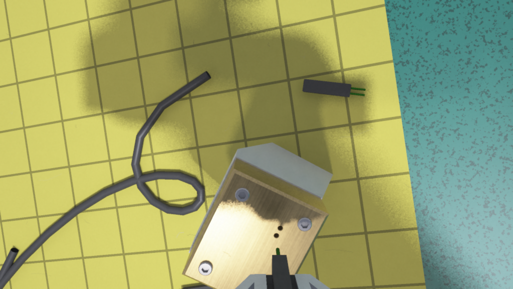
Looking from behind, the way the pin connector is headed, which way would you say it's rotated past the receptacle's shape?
Counterclockwise.
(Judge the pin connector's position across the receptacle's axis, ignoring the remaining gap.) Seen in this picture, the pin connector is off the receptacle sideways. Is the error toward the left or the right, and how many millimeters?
Toward the left, 1 mm
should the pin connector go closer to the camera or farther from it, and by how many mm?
closer to the camera, 1 mm
